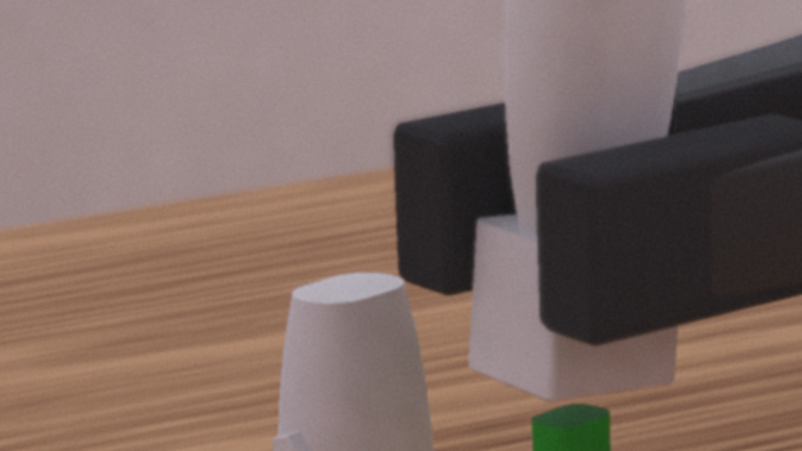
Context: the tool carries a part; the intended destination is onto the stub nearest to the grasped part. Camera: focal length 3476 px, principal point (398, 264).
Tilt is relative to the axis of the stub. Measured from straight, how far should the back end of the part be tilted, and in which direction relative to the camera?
2°, toward the camera
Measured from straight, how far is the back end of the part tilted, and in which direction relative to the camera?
2°, away from the camera
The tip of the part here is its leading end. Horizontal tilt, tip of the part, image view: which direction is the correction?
Right
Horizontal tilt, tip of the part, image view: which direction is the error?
Left
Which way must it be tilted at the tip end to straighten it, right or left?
right
